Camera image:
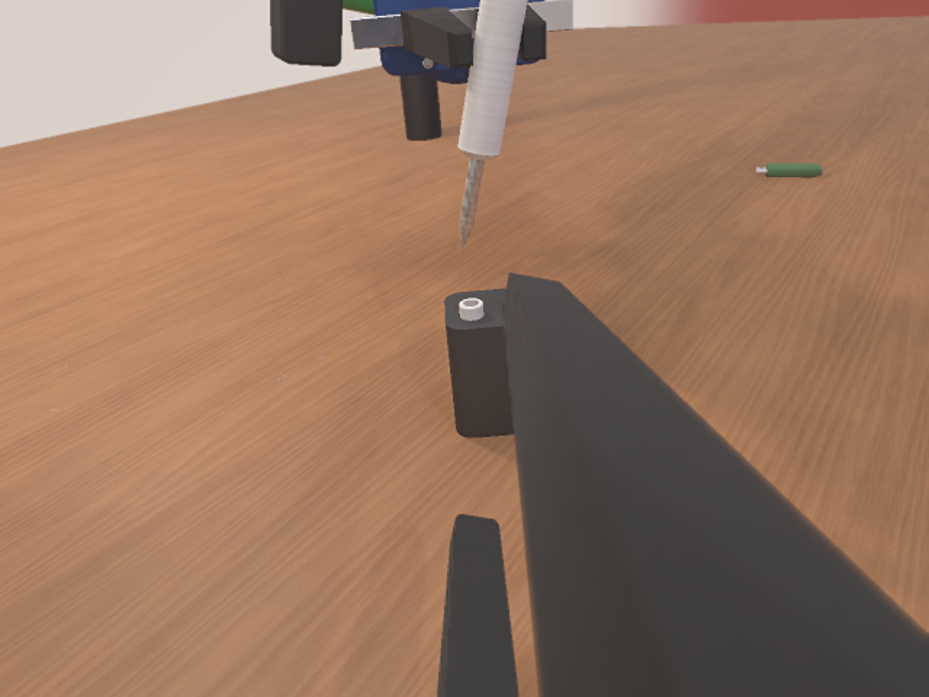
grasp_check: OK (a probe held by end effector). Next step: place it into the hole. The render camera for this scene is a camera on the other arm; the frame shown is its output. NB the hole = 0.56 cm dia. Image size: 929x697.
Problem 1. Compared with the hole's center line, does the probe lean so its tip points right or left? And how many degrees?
14° left

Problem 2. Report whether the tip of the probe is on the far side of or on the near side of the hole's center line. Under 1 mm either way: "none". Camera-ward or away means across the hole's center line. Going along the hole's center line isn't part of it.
far side

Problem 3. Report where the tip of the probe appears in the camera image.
(462, 247)

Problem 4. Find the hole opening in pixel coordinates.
(470, 302)

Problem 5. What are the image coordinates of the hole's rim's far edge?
(470, 299)

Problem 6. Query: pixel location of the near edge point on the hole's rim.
(471, 306)

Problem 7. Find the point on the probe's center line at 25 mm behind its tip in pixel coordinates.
(474, 174)

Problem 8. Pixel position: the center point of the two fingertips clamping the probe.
(498, 45)

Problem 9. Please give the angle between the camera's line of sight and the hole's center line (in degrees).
65

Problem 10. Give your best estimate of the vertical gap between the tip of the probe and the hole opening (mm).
19.3

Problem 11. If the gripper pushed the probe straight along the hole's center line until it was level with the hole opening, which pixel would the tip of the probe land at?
(466, 298)

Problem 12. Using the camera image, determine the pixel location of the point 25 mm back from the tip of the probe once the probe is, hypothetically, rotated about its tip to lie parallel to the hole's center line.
(456, 173)
